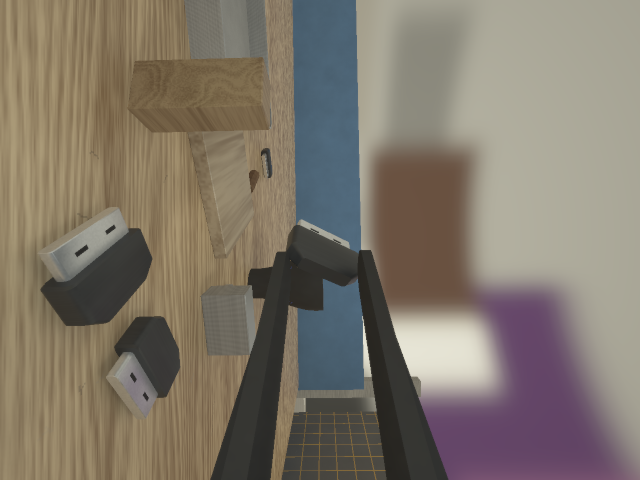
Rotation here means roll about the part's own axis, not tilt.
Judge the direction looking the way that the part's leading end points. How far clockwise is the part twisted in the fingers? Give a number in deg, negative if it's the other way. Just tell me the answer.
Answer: 31.6
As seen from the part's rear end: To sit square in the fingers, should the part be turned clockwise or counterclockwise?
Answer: Counterclockwise
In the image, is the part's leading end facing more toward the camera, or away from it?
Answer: Away
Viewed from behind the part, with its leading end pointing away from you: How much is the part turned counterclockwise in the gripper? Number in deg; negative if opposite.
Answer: -31.6
